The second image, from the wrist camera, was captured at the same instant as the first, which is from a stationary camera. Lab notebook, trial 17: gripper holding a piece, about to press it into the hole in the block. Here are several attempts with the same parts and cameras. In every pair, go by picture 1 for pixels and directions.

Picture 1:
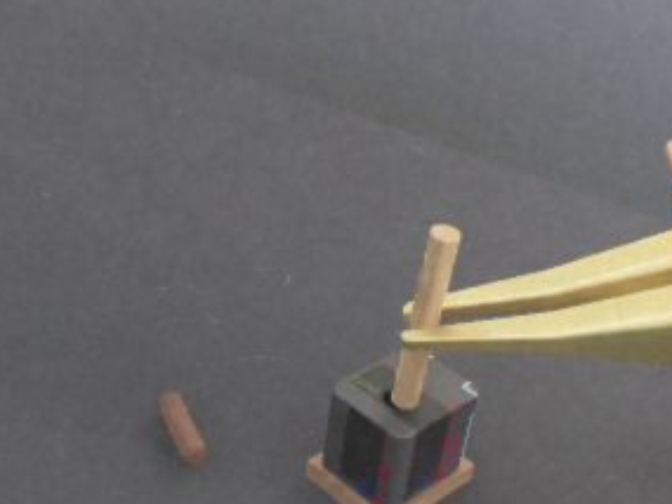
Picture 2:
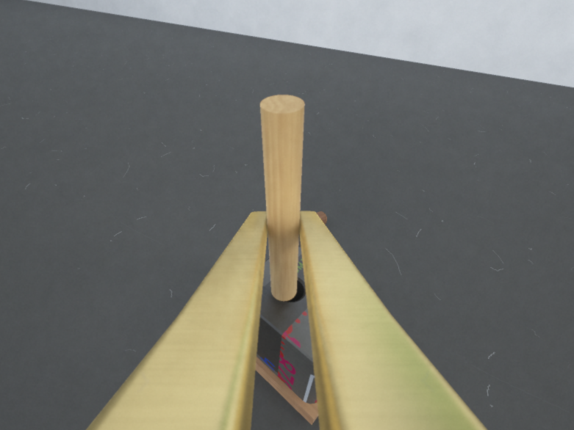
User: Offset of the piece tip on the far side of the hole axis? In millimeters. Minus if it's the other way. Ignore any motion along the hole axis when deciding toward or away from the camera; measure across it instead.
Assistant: -2.8
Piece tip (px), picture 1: (404, 399)
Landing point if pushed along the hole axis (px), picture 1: (403, 403)

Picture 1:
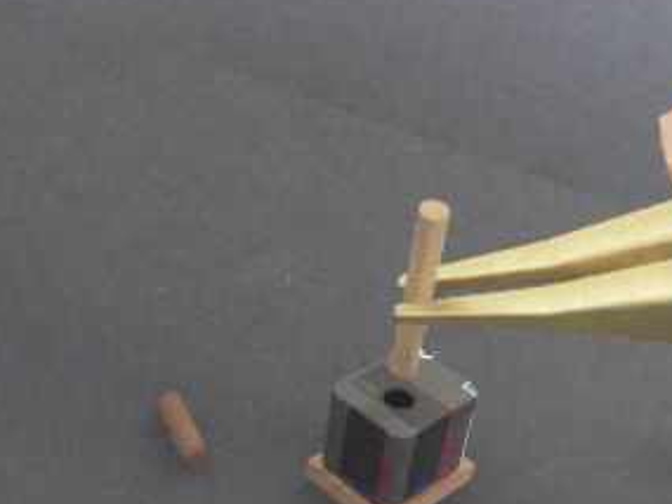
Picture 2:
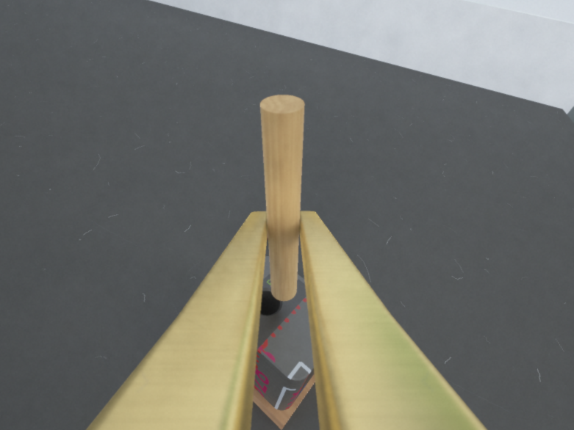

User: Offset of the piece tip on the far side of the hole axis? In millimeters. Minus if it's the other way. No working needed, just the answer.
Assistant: 6.3
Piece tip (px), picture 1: (403, 368)
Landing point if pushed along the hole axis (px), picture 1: (399, 388)

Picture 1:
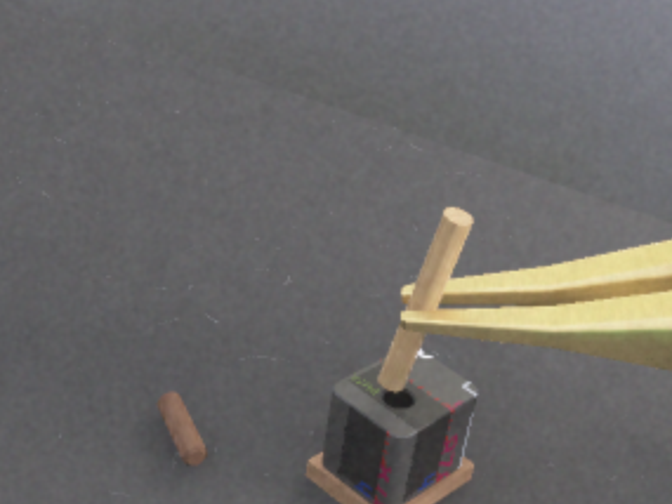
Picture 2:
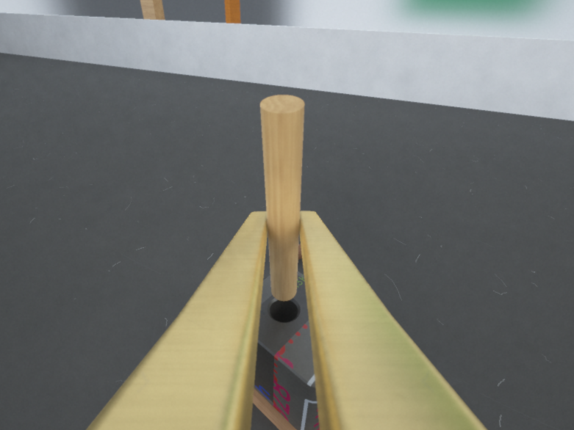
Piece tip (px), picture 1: (391, 382)
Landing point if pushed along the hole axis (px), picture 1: (388, 396)

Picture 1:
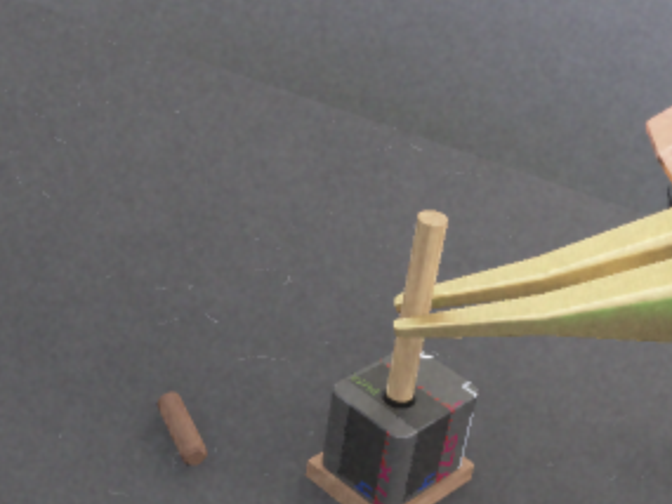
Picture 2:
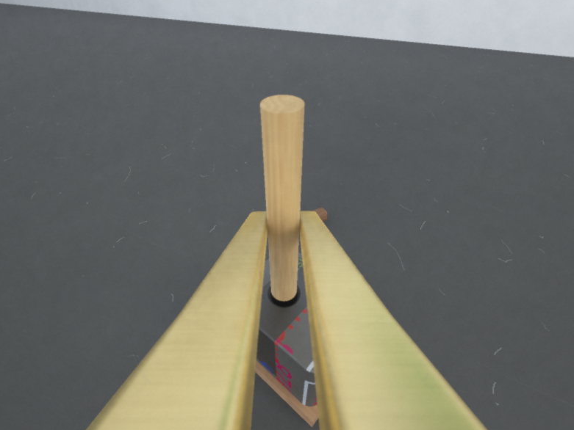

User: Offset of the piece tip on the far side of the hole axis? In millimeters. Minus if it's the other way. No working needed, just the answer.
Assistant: 0.0
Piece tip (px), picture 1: (399, 392)
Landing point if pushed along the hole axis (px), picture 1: (398, 397)
